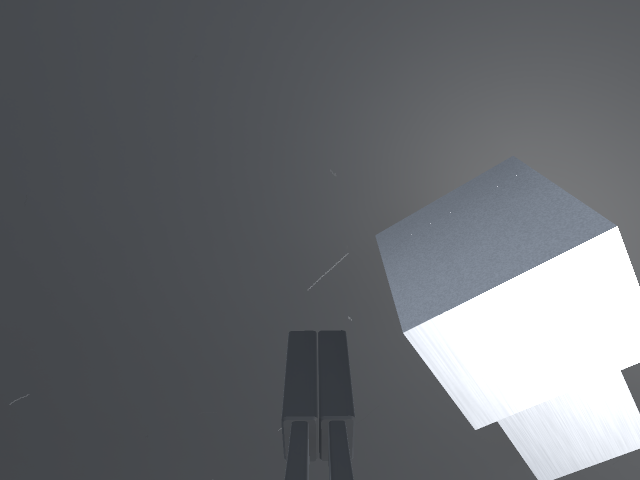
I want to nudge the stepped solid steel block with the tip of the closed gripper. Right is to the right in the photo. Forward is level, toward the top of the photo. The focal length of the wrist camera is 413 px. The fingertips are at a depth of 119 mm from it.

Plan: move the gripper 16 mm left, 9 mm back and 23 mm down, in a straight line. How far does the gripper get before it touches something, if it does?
All the way
